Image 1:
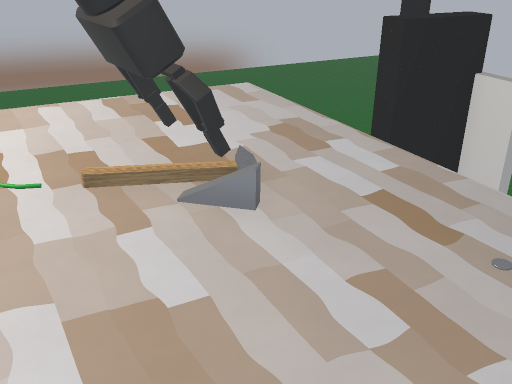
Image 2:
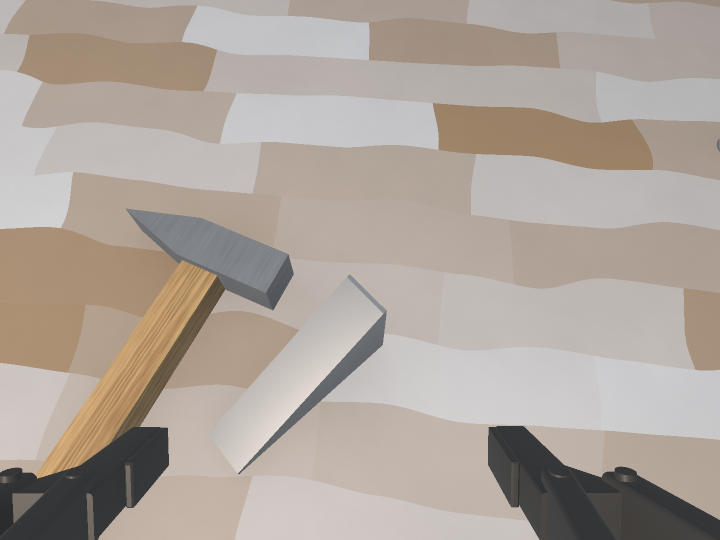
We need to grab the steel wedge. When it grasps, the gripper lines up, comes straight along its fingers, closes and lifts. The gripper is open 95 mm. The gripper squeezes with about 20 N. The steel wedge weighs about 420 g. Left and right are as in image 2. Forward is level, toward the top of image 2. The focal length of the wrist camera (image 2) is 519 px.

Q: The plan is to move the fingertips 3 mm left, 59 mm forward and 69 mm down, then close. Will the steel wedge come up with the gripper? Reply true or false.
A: true
